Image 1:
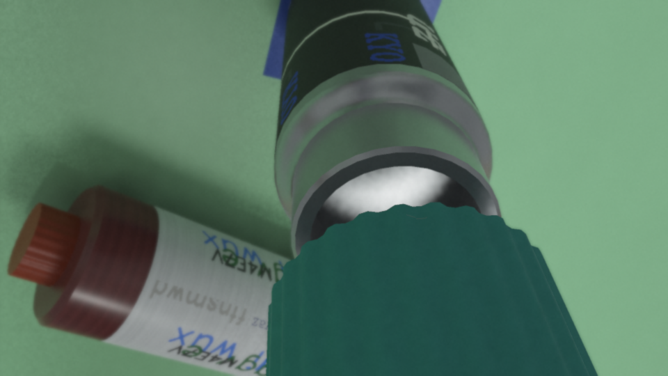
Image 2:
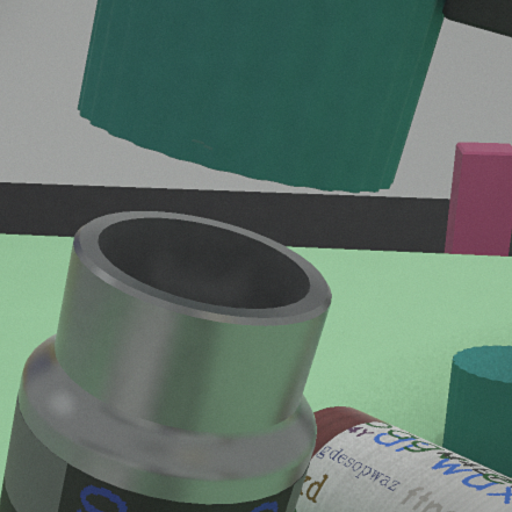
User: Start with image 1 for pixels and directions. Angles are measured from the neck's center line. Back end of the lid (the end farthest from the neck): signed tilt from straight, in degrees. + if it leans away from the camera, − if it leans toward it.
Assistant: 5°
